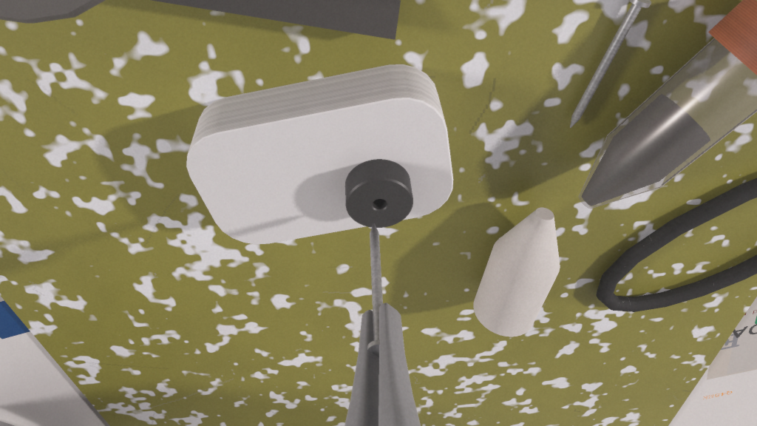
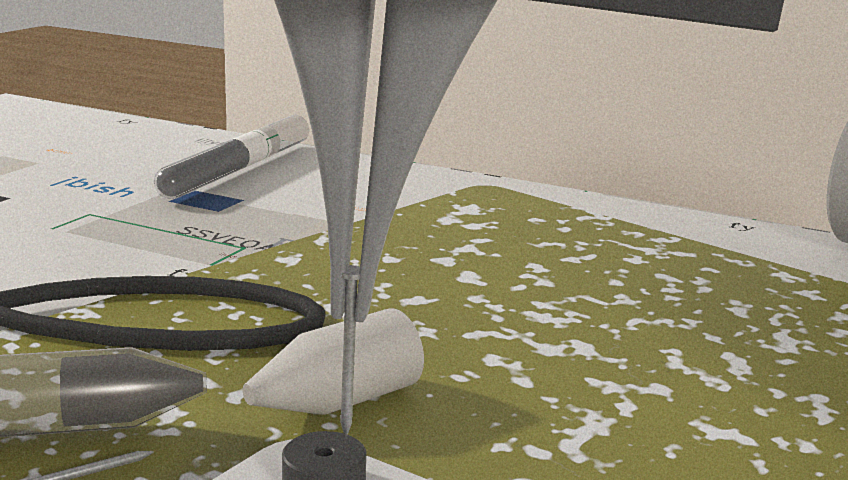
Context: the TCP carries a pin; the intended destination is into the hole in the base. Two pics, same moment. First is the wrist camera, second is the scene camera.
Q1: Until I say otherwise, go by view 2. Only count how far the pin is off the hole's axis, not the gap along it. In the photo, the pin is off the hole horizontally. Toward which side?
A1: The right side

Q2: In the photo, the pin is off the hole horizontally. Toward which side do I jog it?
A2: The left side

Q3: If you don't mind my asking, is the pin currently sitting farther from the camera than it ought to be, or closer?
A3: farther
